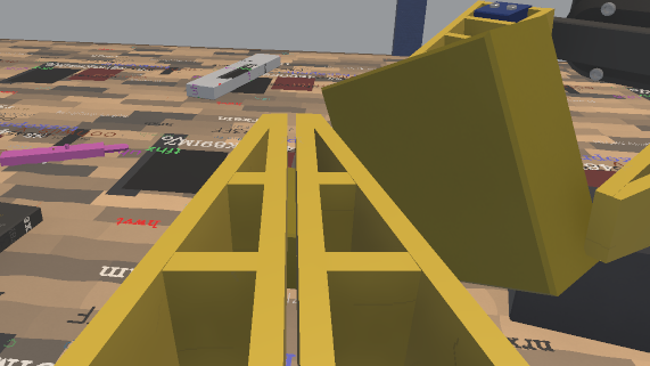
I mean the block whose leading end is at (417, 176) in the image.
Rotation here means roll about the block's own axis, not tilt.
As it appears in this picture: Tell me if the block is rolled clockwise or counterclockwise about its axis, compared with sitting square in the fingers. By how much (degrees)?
counterclockwise, 24 degrees
